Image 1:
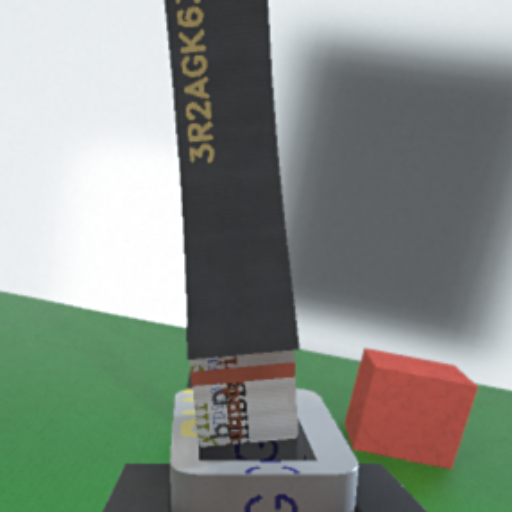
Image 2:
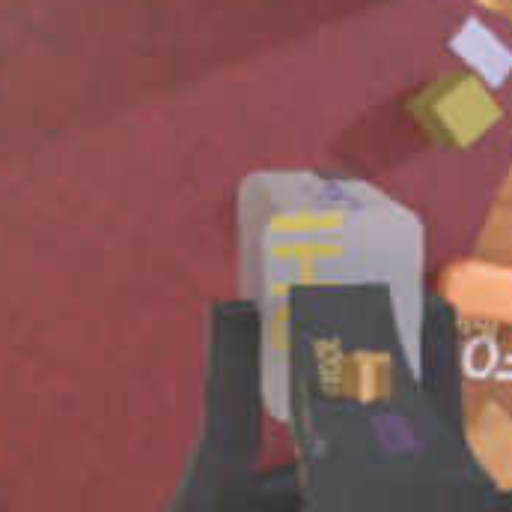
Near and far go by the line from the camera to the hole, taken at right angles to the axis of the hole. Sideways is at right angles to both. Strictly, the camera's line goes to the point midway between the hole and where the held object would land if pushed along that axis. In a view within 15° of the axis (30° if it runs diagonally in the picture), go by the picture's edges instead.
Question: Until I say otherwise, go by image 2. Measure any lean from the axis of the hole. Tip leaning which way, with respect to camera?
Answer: Away from the camera.
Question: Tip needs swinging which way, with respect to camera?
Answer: Toward the camera.
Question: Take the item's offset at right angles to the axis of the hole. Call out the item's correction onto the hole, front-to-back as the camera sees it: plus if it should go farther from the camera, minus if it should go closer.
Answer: +3 mm
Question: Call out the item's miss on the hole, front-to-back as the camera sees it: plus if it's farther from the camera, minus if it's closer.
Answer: -3 mm
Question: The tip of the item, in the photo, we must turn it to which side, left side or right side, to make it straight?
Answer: left
